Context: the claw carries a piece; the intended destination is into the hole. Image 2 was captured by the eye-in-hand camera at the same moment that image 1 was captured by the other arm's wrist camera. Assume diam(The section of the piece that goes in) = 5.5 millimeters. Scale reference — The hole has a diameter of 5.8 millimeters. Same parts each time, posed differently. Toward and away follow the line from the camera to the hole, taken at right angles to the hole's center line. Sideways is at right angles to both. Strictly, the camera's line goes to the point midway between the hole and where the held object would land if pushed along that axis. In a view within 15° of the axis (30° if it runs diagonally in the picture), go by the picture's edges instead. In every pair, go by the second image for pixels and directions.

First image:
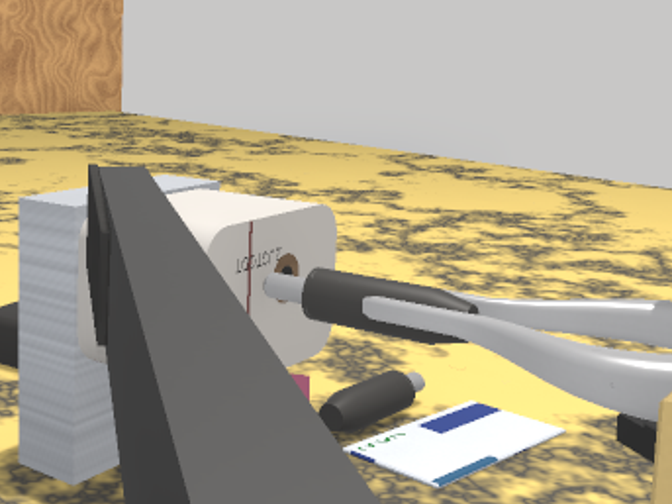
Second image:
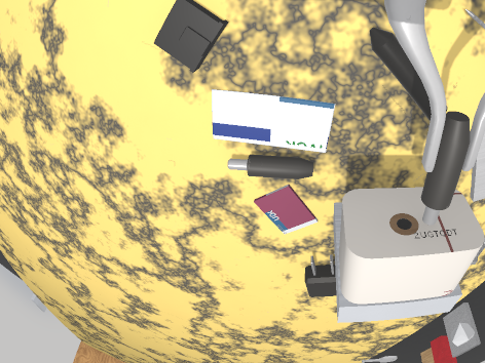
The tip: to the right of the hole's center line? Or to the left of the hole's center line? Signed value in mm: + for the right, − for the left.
8.6

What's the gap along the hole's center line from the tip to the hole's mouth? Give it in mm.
1.3 mm

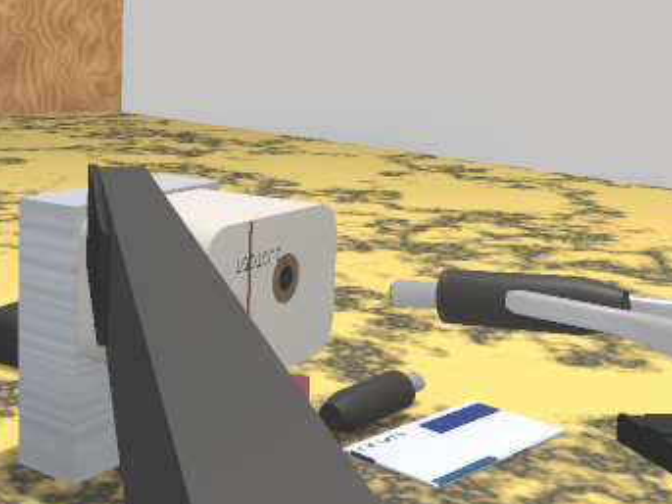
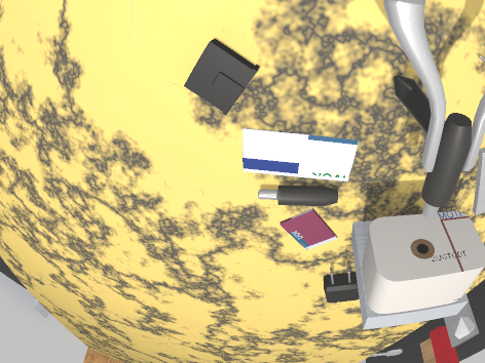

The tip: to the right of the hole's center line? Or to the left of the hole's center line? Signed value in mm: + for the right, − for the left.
-2.8

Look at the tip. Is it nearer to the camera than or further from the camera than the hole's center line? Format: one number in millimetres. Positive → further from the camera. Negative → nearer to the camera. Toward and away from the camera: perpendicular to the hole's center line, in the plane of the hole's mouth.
-2.2

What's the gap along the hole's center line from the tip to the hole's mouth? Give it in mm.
23.0 mm

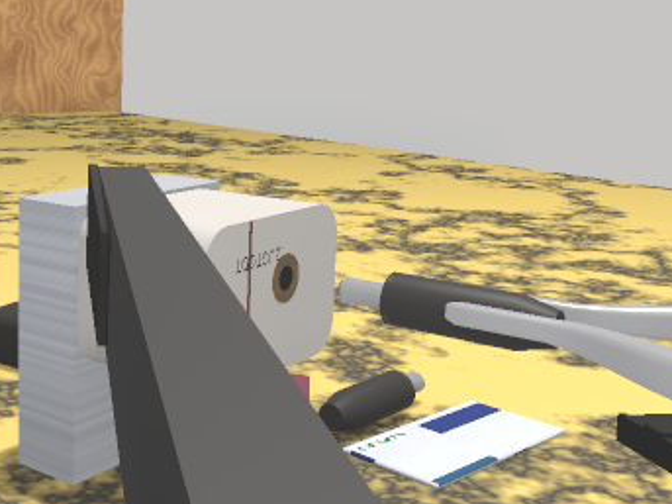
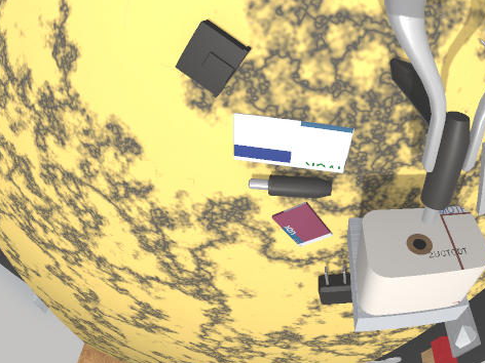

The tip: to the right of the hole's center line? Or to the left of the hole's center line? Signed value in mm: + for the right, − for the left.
0.0

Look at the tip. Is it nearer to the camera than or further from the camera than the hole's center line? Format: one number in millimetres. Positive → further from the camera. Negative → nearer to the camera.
0.0

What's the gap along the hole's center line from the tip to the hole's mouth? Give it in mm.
13.5 mm

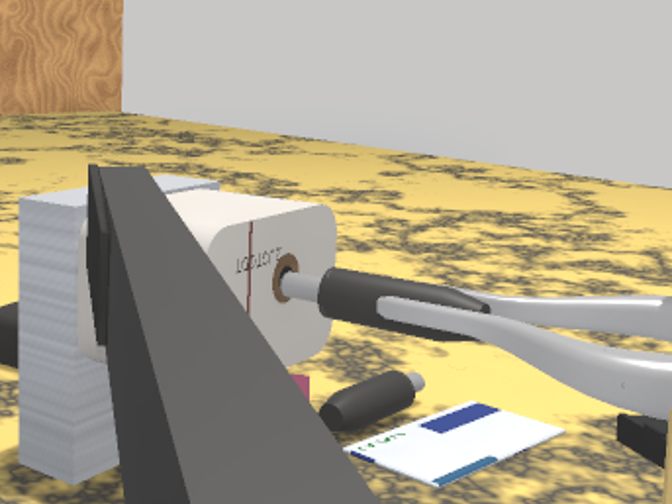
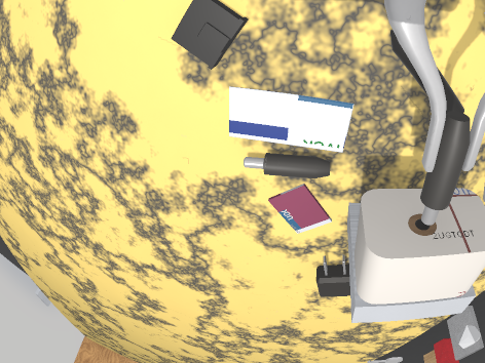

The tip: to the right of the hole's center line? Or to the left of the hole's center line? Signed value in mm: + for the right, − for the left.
1.4

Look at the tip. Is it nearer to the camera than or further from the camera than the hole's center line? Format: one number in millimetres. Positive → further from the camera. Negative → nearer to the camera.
1.5

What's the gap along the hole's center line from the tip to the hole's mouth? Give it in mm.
1.0 mm
